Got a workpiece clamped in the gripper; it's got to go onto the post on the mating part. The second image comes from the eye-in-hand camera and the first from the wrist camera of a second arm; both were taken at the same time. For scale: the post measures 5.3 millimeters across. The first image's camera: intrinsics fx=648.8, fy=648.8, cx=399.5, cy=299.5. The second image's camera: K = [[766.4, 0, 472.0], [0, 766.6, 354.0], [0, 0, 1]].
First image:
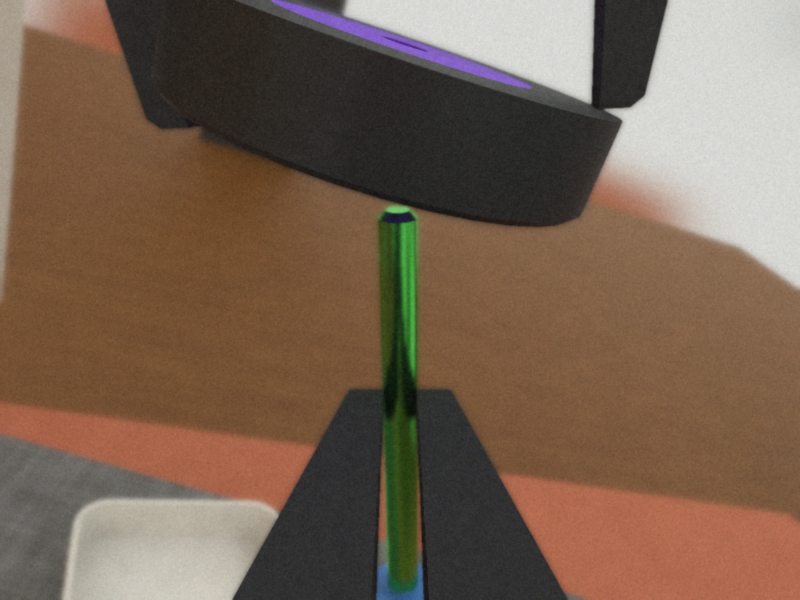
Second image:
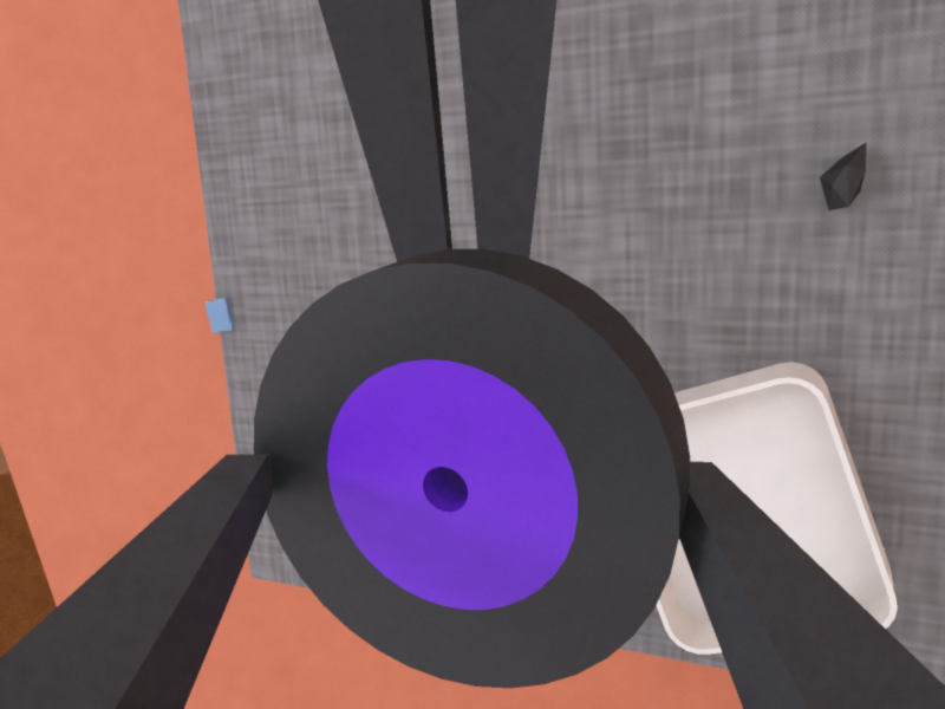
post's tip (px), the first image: (397, 209)
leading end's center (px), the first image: (376, 140)
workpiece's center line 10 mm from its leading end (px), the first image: (401, 54)
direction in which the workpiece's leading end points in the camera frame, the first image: [-0.30, 0.87, 0.39]
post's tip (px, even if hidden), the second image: (467, 446)
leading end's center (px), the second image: (479, 451)
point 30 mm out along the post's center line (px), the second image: (450, 562)
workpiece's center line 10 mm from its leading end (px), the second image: (449, 485)
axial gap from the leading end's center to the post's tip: 9 mm
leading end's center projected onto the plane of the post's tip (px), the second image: (482, 424)
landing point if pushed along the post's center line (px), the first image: (378, 216)
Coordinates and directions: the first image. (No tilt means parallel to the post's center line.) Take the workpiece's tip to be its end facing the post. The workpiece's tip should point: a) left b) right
b
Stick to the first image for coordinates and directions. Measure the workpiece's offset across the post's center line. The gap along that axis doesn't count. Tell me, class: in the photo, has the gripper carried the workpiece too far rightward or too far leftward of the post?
It has carried it too far leftward.
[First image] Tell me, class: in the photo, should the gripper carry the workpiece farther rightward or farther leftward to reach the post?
It should carry it farther rightward.
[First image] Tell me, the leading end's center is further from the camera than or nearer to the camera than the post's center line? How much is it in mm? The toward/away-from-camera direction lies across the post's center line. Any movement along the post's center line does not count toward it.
3 mm nearer
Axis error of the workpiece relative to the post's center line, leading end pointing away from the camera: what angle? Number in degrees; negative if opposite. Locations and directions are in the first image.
1
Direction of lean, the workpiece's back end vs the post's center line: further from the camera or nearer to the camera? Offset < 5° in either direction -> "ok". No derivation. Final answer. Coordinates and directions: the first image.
ok
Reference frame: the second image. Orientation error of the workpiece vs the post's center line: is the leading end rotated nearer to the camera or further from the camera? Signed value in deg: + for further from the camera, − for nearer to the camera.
-3
